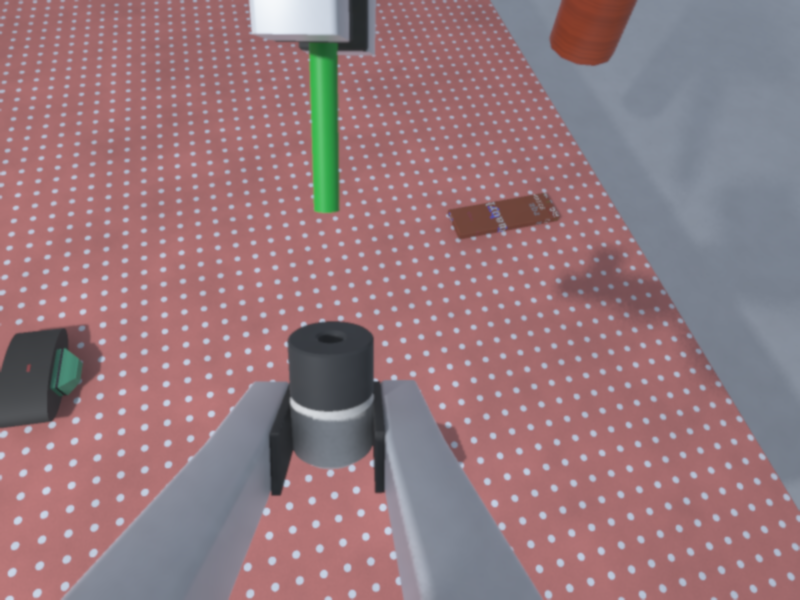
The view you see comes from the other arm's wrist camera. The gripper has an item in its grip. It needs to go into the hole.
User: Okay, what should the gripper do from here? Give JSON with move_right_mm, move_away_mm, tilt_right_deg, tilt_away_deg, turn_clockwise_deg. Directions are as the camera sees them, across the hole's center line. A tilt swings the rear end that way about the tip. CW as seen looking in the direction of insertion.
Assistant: {"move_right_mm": 0.2, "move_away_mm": 0.0, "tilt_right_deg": 0, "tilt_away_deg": 0, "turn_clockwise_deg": 0}
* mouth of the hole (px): [331, 336]
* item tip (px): [326, 210]
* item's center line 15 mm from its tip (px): [324, 113]
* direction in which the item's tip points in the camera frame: [-0.03, 0.94, 0.35]
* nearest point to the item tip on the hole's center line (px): [328, 210]
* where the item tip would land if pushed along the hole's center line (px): [329, 336]
